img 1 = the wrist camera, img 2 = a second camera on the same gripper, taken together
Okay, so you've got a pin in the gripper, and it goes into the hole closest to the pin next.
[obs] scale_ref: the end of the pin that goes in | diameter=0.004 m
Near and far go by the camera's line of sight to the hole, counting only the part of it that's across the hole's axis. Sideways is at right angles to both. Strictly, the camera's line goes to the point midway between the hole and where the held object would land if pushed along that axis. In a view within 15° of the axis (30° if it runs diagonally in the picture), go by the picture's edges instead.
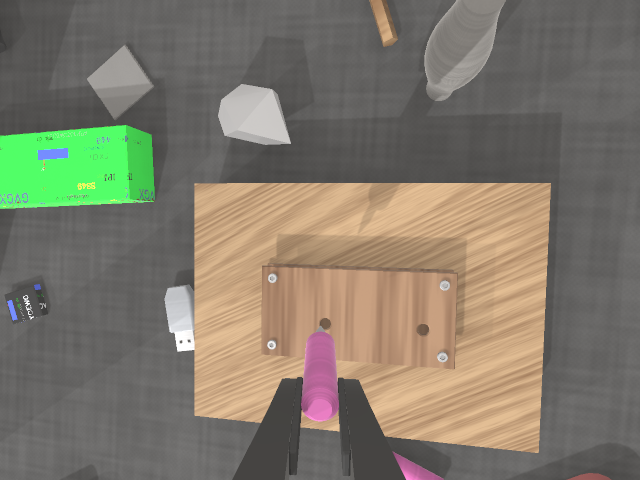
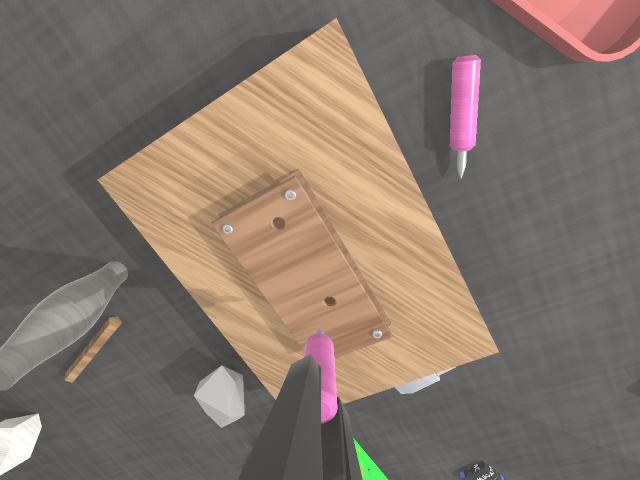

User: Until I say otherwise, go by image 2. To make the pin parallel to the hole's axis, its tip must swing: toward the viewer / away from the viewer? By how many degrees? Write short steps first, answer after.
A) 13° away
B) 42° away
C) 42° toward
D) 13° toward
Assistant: If it were straight, the pin would be seen about 39° from end-on
It's seen about 26° from end-on
Its tail end leans 39 - 26 = 13° toward the viewer, so its tip points away from the viewer
=> D

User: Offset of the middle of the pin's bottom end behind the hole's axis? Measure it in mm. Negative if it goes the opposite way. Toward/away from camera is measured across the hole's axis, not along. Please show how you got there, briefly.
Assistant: Image 2: tip at (319, 328), hole at (329, 302)
Image 1: tip at (320, 326), hole at (325, 323)
Let g be the gap along the axis, d the offset away from image 2's camera, and s the offset to the right in image 2
s ≈ -3.1 mm
In image 2 it looks 11.1 mm out along the axis: 0.57 g + 0.82 d + 0.01 s = 11.1
In image 1 it looks -1.2 mm across the axis (right is positive): -0.98 d - 0.18 s = -1.2
Solving: g = 16.9 mm, d = 1.8 mm
=> 1.8

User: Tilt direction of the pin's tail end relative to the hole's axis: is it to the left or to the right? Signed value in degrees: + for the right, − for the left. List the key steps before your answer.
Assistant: Tip at (319, 328)
20 mm back along its center line: (319, 353)
If it were straight, that would be at (314, 363)
The difference has a component of 3.1 px to the right
At about 2.74 px/mm, that's 3.1 / 2.74 = 1.1 mm
Its tail end leans asin(1.1 / 20) = 3° that way, so its tip points to the left
=> 3

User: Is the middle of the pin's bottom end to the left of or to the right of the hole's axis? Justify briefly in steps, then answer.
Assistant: Tip at (319, 328), hole at (329, 302)
Gap along the axis ≈ 16.9 mm
Pushed straight in, it lands at (322, 304)
Its miss has a component of 6.8 px to the left
Scale that way ≈ 2.19 px/mm
Offset = 6.8 / 2.19 = 3.1 mm
=> left
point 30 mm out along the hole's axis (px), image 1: (314, 345)
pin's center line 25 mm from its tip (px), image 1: (320, 358)
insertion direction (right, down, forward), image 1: [0.16, -0.04, 0.99]
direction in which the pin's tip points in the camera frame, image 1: [0.02, -0.22, 0.98]
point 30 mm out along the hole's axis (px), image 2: (325, 347)
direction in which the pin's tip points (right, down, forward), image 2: [0.02, -0.22, 0.98]
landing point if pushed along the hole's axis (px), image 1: (326, 316)
